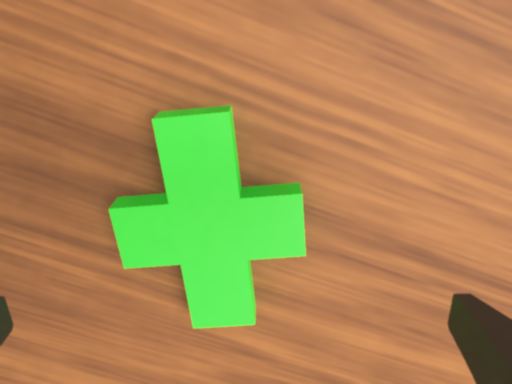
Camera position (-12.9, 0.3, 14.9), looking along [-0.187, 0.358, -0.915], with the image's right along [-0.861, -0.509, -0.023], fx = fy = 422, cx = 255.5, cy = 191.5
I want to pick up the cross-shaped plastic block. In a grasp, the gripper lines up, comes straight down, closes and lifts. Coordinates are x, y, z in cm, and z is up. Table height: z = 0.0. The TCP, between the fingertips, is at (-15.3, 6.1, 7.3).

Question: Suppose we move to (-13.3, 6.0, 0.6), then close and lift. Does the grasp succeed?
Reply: Yes.

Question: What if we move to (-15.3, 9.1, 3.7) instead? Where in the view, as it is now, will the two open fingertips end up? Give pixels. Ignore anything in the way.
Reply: (43, 299) and (344, 298)

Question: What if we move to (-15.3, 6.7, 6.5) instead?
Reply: (19, 306) and (419, 304)

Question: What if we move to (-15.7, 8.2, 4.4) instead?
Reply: (52, 299) and (374, 298)
